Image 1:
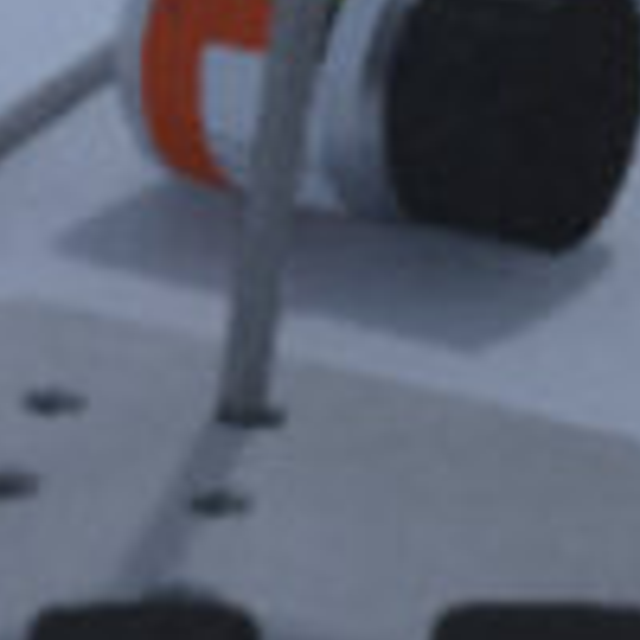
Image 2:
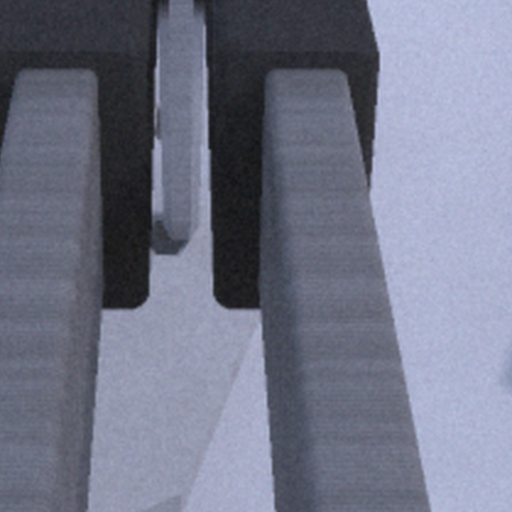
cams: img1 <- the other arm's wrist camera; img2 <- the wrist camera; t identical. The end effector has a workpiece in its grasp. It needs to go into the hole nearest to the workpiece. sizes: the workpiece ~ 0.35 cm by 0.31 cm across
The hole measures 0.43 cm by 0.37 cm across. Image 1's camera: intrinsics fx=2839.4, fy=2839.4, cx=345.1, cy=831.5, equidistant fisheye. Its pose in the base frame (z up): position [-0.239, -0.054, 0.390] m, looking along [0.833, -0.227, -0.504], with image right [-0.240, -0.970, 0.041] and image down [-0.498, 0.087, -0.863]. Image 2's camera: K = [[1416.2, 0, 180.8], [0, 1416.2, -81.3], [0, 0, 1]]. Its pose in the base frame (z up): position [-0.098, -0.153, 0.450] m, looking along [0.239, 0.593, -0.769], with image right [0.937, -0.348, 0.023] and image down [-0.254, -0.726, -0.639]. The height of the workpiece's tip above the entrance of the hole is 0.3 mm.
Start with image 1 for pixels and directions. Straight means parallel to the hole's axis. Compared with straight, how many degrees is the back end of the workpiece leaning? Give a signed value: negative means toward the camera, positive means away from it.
-2°

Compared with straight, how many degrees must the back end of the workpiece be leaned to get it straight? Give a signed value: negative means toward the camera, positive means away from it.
+2°

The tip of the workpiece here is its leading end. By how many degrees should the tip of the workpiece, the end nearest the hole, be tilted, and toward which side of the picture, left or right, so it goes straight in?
6° to the right

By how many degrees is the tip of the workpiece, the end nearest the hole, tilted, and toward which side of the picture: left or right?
6° to the left

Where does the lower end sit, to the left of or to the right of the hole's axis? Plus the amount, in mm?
1 mm left

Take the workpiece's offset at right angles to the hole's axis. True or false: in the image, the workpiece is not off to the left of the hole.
False

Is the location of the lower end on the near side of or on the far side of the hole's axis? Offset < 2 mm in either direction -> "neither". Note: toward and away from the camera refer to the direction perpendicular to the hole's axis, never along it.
neither

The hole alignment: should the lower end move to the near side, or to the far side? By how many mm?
2 mm to the near side
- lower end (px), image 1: (241, 402)
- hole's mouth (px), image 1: (251, 416)
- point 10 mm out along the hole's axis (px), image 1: (255, 268)
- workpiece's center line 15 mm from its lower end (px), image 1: (273, 185)
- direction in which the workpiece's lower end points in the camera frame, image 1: [-0.15, 0.84, 0.53]
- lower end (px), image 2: (181, 226)
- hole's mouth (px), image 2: (166, 235)
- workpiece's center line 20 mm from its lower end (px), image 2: (181, 141)
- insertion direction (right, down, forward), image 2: [-0.02, 0.64, 0.77]
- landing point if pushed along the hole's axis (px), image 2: (181, 227)
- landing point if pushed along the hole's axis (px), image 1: (241, 406)

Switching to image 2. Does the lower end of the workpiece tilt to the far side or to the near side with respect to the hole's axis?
far side

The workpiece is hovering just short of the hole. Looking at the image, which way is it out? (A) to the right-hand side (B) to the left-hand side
A
